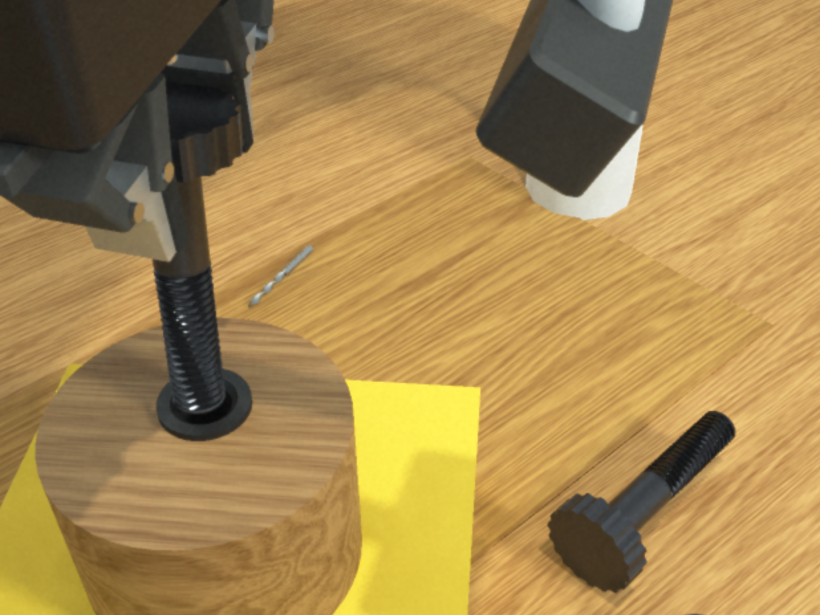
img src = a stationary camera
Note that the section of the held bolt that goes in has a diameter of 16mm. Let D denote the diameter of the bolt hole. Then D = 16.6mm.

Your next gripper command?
Tilt the held bolt's upper end 4° left and 7° closer to the camera, pivoting on its tip. Shift the held bolt 1.2 mm right and 1.3 mm farther from the camera. Then push it straight in.
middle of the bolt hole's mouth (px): (203, 400)
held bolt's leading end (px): (199, 398)
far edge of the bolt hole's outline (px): (199, 381)
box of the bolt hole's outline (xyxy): [176, 380, 231, 420]
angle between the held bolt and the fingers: 11°
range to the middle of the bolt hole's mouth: 31.0 cm
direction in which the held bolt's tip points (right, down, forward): [-0.01, 0.80, 0.60]
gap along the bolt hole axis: 2.2 mm
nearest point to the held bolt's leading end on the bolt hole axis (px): (202, 395)
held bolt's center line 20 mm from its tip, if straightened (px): (188, 349)
